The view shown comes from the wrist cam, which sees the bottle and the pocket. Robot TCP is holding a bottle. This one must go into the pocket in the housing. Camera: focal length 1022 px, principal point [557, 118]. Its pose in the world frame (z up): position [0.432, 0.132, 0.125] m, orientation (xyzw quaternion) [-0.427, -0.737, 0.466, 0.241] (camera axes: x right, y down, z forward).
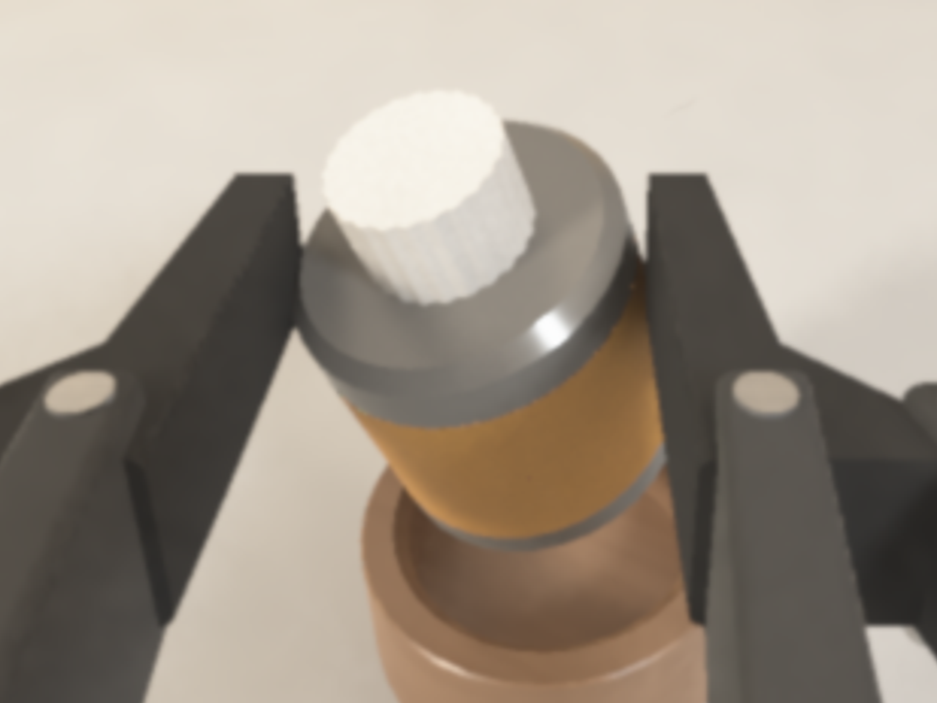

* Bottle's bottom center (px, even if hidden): [540, 415]
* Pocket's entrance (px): [549, 509]
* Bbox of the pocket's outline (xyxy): [407, 410, 692, 636]
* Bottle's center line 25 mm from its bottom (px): [486, 304]
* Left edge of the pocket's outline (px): [407, 520]
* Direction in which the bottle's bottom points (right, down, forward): [0.25, 0.71, 0.66]
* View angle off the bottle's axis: 34.1 degrees
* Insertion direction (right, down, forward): [0.04, 0.89, 0.45]
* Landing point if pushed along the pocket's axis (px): [546, 507]
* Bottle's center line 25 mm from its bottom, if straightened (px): [530, 259]
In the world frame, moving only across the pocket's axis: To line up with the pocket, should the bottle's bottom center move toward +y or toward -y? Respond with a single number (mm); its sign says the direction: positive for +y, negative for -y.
1
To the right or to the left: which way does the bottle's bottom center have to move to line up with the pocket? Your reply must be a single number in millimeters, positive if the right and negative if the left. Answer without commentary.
0
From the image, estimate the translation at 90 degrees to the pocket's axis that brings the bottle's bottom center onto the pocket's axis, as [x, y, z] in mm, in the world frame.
[0.1, 0.5, 0.0]
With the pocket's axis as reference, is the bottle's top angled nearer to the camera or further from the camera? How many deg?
15.3 degrees nearer
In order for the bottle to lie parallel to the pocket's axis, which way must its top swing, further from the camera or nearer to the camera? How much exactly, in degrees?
15.3 degrees further
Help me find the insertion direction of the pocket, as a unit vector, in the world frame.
[0.00, 0.00, -1.00]
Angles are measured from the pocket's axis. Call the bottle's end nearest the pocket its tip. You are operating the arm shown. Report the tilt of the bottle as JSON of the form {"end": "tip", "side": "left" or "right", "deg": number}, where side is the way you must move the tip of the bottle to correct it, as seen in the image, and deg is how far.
{"end": "tip", "side": "left", "deg": 12.8}
